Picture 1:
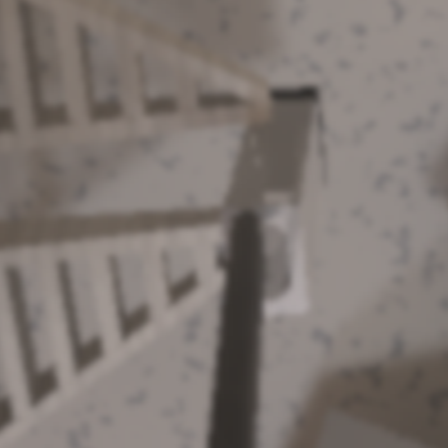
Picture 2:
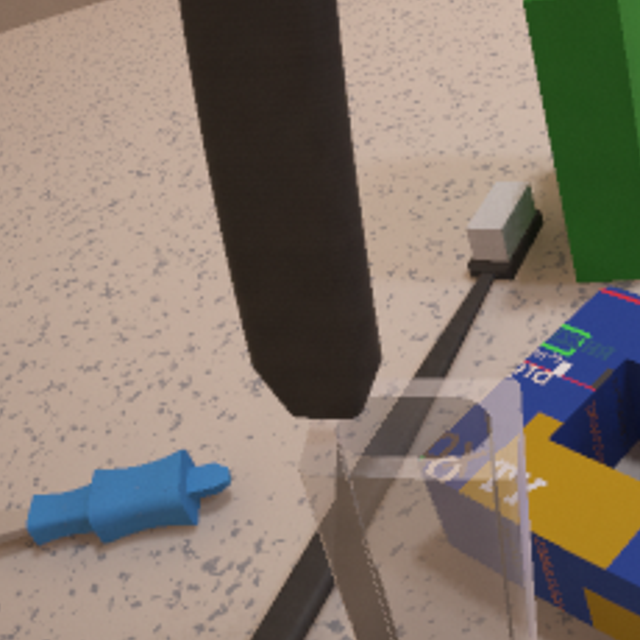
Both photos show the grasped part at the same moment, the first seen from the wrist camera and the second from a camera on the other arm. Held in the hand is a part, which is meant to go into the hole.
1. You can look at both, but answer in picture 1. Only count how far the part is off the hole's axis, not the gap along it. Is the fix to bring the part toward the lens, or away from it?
Away from the lens, 4.7 mm.

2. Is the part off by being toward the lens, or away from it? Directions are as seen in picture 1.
Toward the lens, 4.7 mm.
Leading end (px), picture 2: (326, 407)
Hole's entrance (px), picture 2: (412, 426)
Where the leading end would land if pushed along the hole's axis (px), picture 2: (332, 435)

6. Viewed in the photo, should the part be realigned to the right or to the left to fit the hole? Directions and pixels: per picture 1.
Right
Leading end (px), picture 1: (249, 230)
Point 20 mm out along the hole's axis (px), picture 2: (371, 160)
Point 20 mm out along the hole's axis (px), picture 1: (248, 345)

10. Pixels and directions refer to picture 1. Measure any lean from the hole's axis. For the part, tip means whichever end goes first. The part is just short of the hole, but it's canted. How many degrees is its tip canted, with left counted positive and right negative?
+3°
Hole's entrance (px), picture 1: (264, 261)
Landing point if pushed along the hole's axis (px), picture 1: (251, 221)
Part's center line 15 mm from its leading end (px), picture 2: (286, 202)
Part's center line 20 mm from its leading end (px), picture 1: (242, 313)

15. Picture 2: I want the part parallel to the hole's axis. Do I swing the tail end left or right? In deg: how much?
1 degree left
